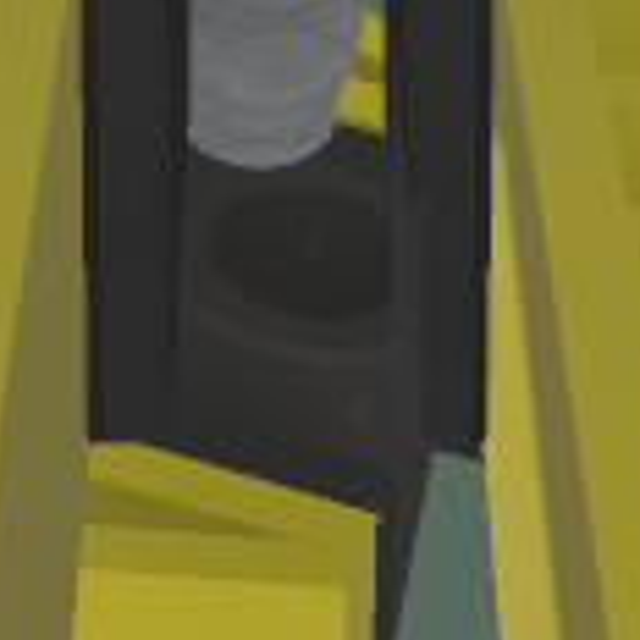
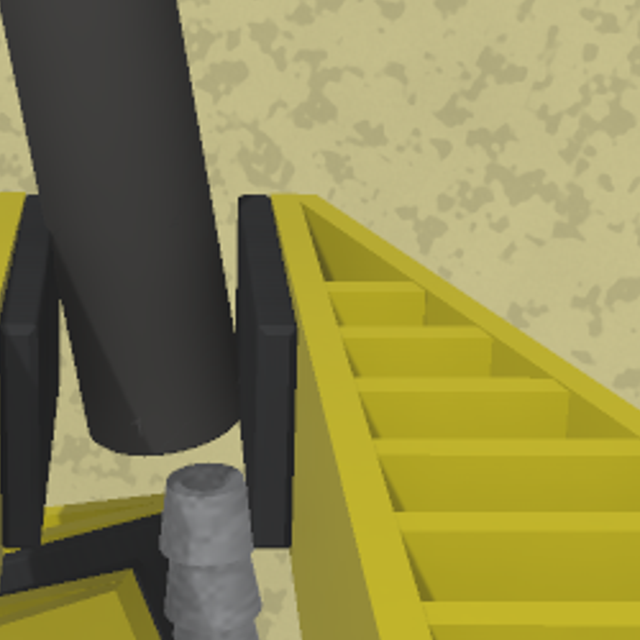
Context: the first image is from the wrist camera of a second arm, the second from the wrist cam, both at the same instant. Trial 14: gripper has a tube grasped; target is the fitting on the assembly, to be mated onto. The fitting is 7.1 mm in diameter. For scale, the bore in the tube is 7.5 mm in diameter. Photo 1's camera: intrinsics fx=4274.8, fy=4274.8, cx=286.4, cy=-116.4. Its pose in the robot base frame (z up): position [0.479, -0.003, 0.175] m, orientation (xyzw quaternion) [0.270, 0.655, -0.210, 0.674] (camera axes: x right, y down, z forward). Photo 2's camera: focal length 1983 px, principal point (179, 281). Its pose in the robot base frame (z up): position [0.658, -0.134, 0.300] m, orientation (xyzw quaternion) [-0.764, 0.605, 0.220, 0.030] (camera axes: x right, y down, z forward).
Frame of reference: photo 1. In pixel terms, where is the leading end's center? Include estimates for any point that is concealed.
(311, 252)

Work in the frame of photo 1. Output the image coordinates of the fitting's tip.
(256, 116)

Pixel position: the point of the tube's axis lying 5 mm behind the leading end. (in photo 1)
(292, 358)

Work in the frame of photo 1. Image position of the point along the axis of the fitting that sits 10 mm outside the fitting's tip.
(241, 315)

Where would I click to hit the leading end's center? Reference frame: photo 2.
(168, 418)

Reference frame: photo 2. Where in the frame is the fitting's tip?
(205, 479)

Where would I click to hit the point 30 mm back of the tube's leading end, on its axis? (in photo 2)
(90, 17)

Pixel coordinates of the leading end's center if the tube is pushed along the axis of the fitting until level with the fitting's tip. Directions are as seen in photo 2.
(171, 462)

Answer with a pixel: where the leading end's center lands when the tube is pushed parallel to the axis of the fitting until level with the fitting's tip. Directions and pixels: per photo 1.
(318, 180)

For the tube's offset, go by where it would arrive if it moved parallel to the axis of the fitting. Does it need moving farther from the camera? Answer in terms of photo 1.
Yes.

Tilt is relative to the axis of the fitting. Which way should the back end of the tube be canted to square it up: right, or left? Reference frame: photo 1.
It should be canted right.

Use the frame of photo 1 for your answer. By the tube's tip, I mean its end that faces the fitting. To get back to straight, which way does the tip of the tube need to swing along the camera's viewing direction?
Toward the camera

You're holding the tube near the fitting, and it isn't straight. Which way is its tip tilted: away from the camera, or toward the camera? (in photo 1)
away

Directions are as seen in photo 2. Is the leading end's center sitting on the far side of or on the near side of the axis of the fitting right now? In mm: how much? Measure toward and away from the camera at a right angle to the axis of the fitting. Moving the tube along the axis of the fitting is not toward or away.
Far side, 3.2 mm
